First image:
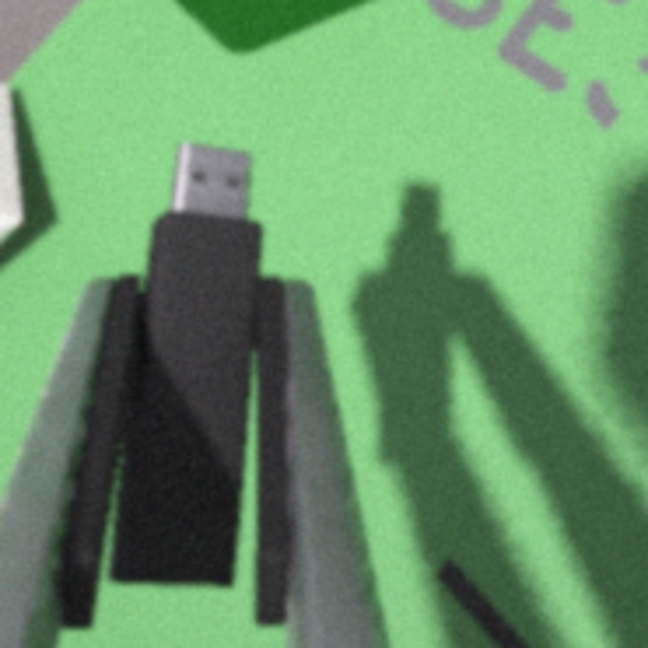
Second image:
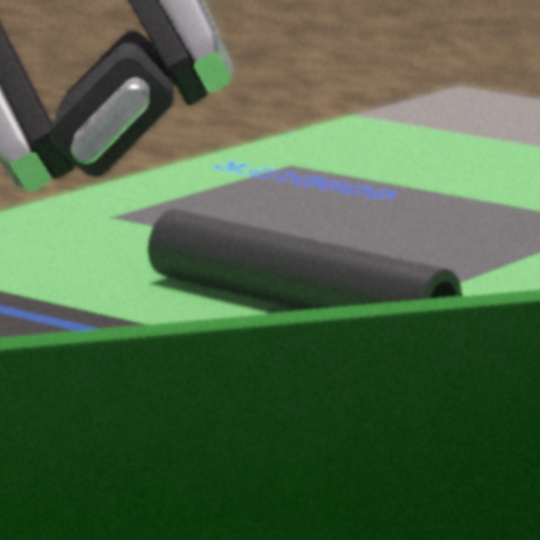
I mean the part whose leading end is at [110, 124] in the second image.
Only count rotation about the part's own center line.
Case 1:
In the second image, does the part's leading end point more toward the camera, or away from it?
toward
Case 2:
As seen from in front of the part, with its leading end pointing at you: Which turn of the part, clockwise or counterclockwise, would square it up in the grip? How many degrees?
clockwise, 17°
